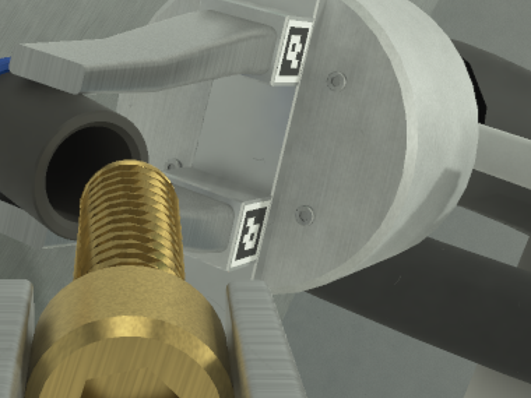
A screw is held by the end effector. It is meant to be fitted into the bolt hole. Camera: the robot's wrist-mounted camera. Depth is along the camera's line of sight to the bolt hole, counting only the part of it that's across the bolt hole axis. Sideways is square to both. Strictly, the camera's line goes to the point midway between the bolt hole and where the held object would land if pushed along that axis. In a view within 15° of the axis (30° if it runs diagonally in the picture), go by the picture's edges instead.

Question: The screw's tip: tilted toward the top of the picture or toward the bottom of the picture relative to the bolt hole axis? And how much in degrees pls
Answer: Up, 22 degrees
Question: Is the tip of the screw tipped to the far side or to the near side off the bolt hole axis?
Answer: Far side
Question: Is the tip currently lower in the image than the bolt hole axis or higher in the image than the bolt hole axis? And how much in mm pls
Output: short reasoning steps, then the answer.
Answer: Tip at (129,203), bolt hole at (92,176)
Gap along the axis ≈ 13.1 mm
Pushed straight in, it lands at (90,177)
Its miss has a component of 2.3 px toward the bottom of the picture
Scale that way ≈ 5.96 px/mm
Offset = 2.3 / 5.96 = 0.4 mm
Final answer: Lower, 0.4 mm
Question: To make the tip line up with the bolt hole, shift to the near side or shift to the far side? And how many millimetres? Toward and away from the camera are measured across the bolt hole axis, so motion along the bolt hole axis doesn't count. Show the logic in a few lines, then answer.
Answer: Tip at (129,203), bolt hole at (92,176)
Gap along the axis ≈ 13.1 mm
Pushed straight in, it lands at (90,177)
Its miss has a component of 1.2 px to the near side
Scale that way ≈ 4.85 px/mm
Offset = 1.2 / 4.85 = 0.2 mm
Final answer: Far side, 0.2 mm
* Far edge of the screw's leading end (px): (161,231)
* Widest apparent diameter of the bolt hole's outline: 102 px
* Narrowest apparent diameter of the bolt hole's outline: 82 px
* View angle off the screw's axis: 26 degrees
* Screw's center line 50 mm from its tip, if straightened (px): (332,334)
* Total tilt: 31 degrees
